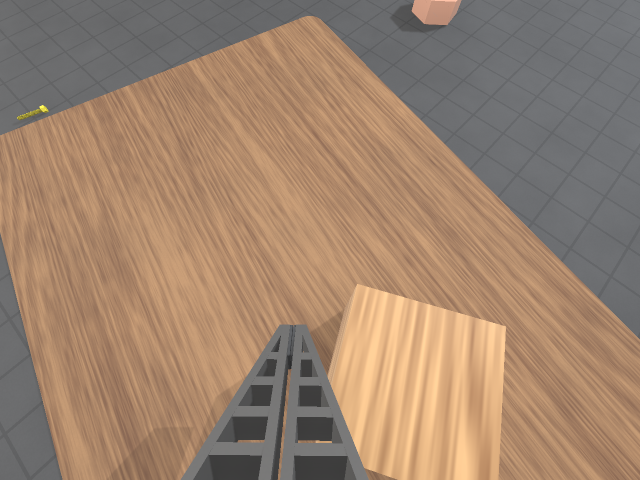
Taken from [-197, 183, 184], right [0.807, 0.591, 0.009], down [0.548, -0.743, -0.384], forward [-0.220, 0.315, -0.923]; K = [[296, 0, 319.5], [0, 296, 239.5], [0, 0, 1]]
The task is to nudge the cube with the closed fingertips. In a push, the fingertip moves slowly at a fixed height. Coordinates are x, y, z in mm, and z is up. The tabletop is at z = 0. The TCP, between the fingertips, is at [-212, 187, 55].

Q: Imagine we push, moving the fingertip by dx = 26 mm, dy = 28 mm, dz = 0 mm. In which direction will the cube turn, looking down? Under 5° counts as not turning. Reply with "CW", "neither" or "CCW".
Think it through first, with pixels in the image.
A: The push goes from [293, 331] to [382, 314].
In the image, it goes mostly right.
The center of mass is at [397, 379]. Projected to the push's height, it's at [412, 382].
The push's line passes above the center of mass.
Pushing right, above the center of mass, turns it clockwise.
Answer: CW
